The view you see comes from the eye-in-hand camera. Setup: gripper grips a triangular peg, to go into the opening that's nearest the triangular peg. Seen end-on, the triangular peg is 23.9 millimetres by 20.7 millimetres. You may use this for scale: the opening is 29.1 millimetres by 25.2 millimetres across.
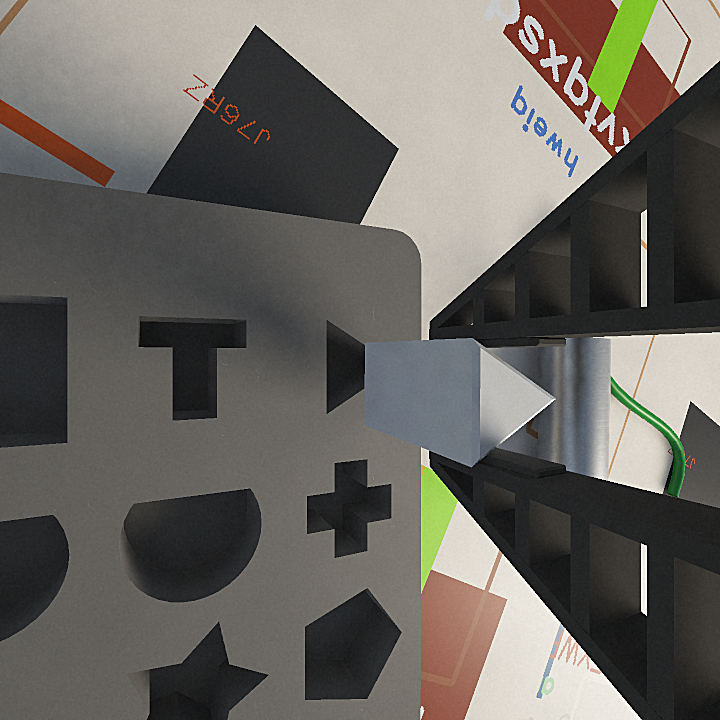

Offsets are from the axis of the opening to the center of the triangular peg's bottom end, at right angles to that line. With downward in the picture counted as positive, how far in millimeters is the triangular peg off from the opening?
+4.0 mm
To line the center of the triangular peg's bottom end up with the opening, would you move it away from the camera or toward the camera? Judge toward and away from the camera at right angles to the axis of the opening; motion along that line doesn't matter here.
toward
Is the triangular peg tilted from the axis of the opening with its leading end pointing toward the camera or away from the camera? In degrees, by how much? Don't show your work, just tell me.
away, 3.3°
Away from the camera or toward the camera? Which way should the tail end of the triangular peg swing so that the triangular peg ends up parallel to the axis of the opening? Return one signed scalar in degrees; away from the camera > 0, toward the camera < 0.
+3.3
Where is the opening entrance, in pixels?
[351, 366]
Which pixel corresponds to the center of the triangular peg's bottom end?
[384, 383]
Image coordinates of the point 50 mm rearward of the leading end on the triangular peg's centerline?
[500, 401]
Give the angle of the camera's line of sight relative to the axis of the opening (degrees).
25.3°
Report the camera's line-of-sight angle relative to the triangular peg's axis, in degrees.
26.6°
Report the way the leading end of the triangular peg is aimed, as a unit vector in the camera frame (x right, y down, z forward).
[-0.37, -0.01, 0.93]
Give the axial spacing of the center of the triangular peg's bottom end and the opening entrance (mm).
10.9 mm
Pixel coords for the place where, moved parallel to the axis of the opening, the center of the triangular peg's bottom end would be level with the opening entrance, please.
[367, 381]
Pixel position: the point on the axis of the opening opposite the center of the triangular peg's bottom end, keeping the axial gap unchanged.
[367, 367]
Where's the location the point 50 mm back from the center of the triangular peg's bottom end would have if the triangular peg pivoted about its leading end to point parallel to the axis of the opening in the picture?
[512, 398]
